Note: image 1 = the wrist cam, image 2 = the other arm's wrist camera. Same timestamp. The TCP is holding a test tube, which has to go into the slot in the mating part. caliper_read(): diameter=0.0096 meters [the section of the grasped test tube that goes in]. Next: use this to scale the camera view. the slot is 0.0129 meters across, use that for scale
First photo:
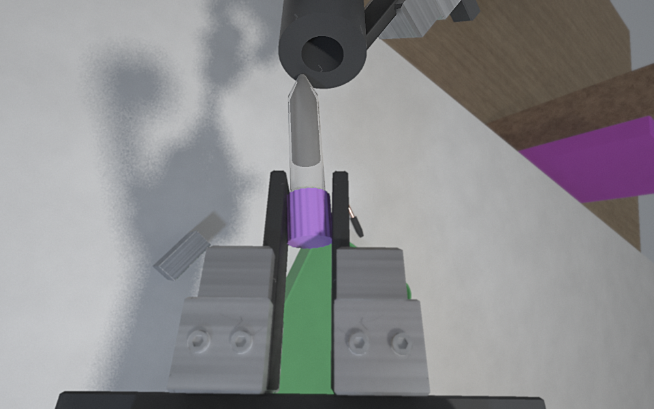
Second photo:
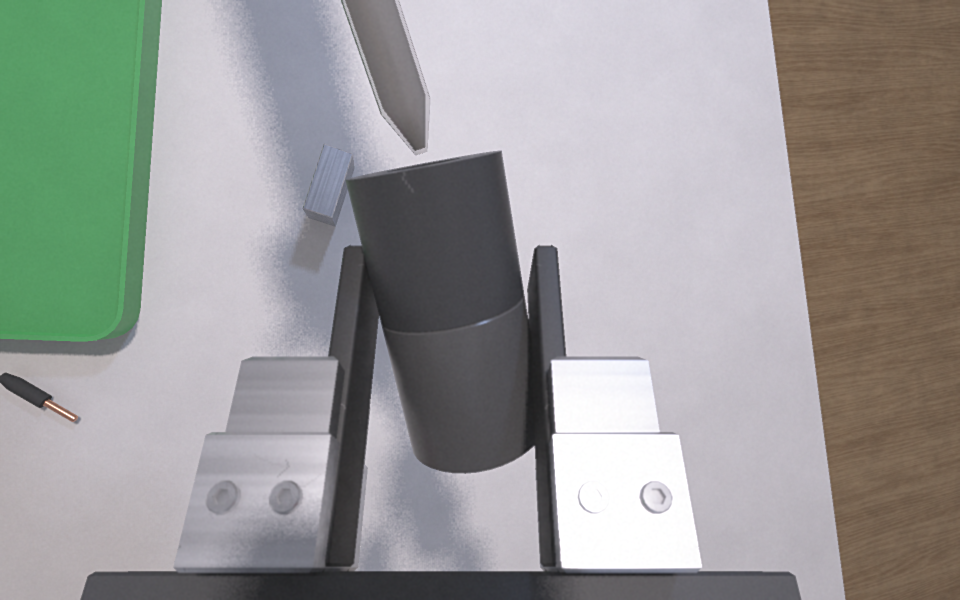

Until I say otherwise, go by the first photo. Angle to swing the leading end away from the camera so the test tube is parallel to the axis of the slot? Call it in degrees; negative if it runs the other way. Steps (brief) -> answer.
Leading end at (302, 76)
50 mm back along its center line: (309, 225)
If it were straight, that would be at (293, 217)
The difference has a component of 8.1 px farther from the camera
At about 1.68 px/mm, that's 8.1 / 1.68 = 4.8 mm
Its tail end leans asin(4.8 / 50) = 6° that way, so its leading end points closer to the camera
=> +6
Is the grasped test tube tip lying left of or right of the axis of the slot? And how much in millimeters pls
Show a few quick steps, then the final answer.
Leading end at (302, 76), slot at (322, 55)
Gap along the axis ≈ 1.8 mm
Pushed straight in, it lands at (302, 72)
Its miss has a component of 19.4 px left
Scale that way ≈ 3.21 px/mm
Offset = 19.4 / 3.21 = 6.0 mm
=> 6.0 mm left
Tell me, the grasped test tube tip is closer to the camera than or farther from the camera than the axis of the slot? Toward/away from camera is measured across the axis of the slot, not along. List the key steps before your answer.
The first photo: leading end at (302, 76), slot at (322, 55)
The second photo: leading end at (421, 153), slot at (424, 164)
Let g be the gap along the axis, d the offset away from the first photo's camera, and s the offset to the right in the first photo
s ≈ -6.1 mm
In the first photo it looks 6.6 mm out along the axis: 0.62 g + 0.78 d + 0.03 s = 6.6
In the second photo it looks 2.1 mm out along the axis: 1.0 g + 0.02 d - 0.02 s = 2.1
Solving: g = 1.8 mm, d = 7.2 mm
=> Farther
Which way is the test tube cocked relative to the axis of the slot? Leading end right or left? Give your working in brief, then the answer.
Leading end at (302, 76)
50 mm back along its center line: (309, 225)
If it were straight, that would be at (293, 217)
The difference has a component of 16.9 px right
At about 3.9 px/mm, that's 16.9 / 3.9 = 4.3 mm
Its tail end leans asin(4.3 / 50) = 5° that way, so its leading end points left
=> Left
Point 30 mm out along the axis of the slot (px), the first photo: (320, 132)
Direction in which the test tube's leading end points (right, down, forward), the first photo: [-0.07, -0.92, 0.38]
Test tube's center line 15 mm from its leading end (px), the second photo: (393, 70)
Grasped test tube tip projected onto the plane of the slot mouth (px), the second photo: (423, 163)
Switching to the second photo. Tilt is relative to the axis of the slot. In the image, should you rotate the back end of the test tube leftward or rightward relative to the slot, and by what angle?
Rightward, 7°
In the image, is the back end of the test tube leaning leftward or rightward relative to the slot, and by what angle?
Leftward, 7°
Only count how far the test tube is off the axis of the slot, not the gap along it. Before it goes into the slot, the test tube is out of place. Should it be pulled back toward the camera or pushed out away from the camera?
Pulled back
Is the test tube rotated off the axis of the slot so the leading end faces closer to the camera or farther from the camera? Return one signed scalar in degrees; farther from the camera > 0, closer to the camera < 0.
-1
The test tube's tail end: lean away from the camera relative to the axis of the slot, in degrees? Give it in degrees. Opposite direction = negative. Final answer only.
+1
